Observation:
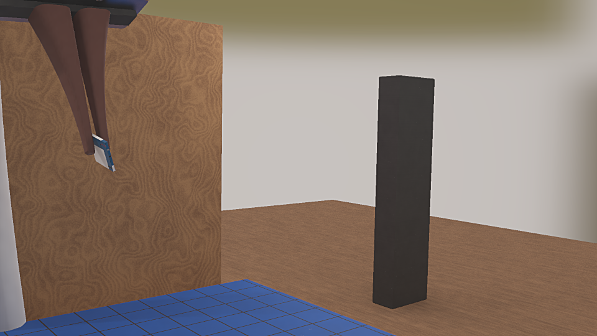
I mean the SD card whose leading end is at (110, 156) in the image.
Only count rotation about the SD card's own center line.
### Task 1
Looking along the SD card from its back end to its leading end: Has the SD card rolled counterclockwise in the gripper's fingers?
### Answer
no

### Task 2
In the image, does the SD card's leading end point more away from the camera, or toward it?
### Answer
toward

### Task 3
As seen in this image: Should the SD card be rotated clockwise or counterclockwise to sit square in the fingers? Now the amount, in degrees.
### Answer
17° clockwise

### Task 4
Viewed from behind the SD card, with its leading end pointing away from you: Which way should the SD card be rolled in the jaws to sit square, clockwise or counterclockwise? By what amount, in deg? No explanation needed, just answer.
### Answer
17° counterclockwise
